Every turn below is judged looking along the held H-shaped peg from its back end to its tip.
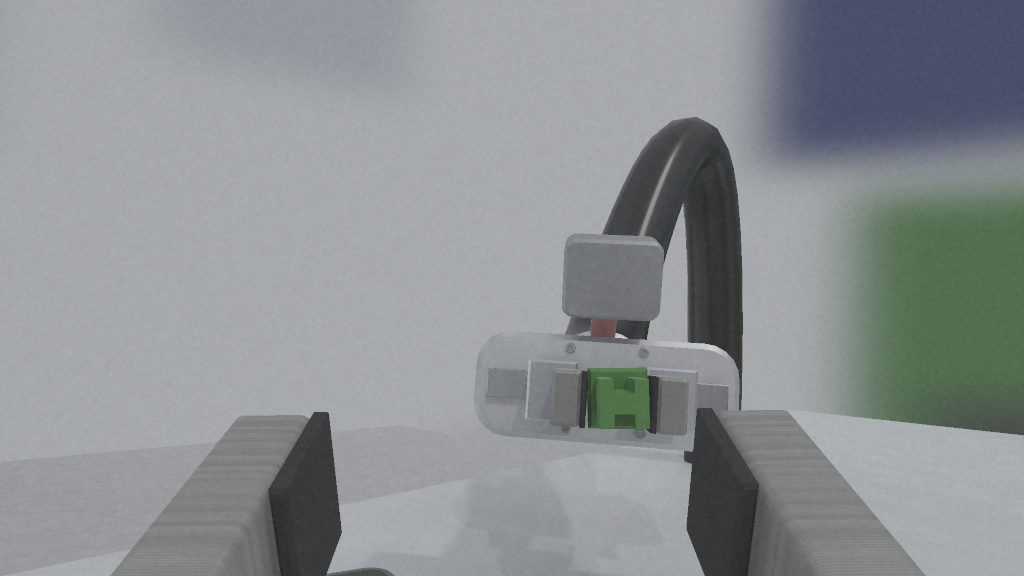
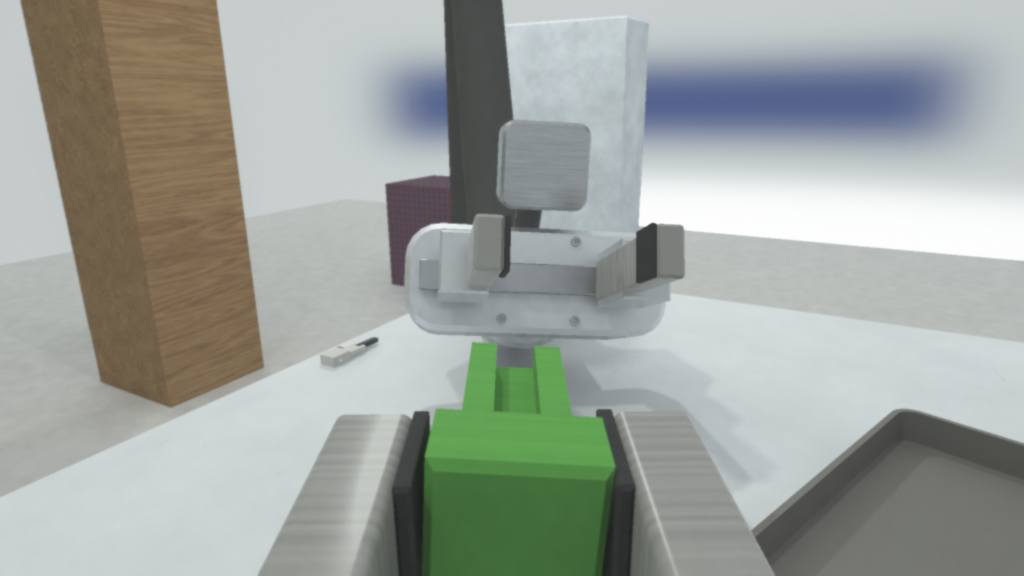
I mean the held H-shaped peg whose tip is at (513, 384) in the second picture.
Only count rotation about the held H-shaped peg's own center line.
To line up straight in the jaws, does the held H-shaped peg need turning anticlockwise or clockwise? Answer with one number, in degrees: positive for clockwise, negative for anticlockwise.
-4
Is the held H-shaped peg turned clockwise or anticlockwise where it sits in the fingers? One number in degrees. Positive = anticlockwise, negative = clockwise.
-4
